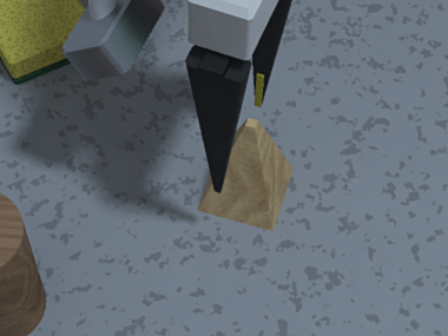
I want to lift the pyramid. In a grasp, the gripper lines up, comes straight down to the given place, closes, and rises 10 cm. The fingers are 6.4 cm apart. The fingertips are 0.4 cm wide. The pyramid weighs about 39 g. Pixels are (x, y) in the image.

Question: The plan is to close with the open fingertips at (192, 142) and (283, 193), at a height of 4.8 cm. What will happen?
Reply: The fingers miss it, and close on air.
